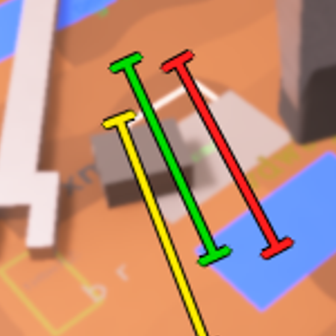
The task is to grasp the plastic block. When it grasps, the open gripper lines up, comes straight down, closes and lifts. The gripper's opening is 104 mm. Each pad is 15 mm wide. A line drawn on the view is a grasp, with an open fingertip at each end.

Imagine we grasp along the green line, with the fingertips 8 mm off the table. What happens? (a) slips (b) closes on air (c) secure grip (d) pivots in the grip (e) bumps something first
c
